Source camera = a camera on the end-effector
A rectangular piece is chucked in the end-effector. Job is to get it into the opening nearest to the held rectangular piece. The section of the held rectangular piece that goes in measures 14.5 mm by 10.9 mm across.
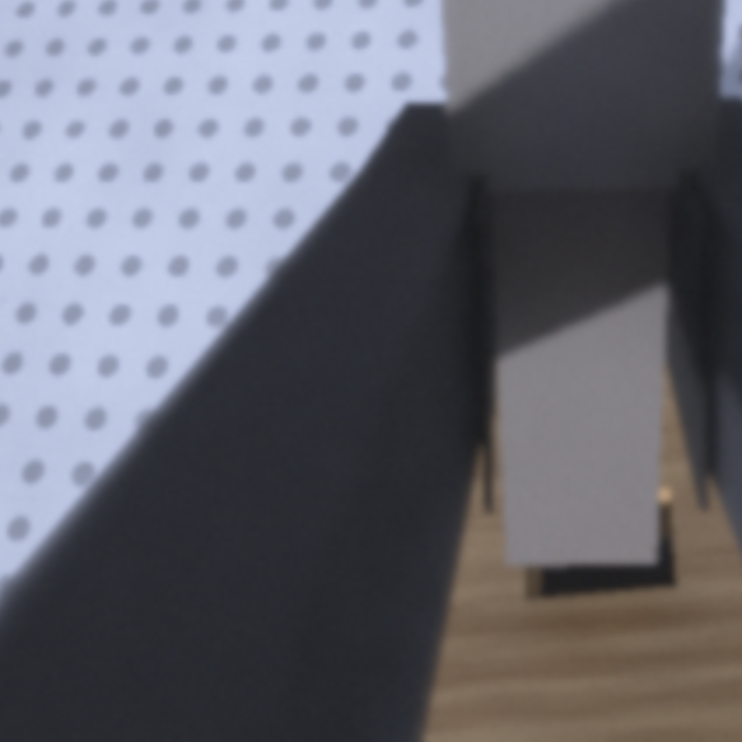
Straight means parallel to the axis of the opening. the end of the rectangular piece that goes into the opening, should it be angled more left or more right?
right
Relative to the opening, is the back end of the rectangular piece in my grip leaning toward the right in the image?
Yes
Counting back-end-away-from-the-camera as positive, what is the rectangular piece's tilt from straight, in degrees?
-2 degrees
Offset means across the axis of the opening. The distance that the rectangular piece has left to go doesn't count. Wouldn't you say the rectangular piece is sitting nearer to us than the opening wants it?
Yes
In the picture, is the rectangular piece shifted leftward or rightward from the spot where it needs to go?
It's shifted leftward.
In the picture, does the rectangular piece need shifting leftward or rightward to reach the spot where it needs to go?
It needs shifting rightward.
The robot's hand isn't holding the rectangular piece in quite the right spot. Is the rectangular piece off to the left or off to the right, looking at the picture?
It's off to the left.
